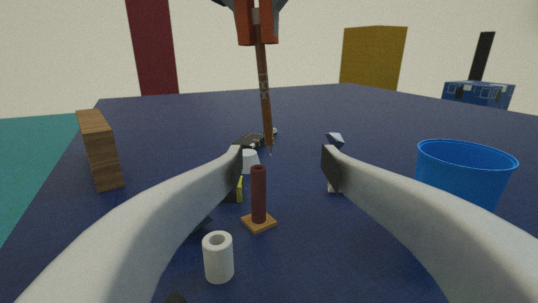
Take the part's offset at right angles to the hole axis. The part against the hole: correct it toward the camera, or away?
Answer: toward the camera
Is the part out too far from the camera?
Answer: Yes
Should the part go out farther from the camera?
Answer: No
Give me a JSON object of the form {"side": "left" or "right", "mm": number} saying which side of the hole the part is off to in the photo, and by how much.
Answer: {"side": "right", "mm": 10.7}
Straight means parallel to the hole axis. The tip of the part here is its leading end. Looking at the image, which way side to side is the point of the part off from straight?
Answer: Right
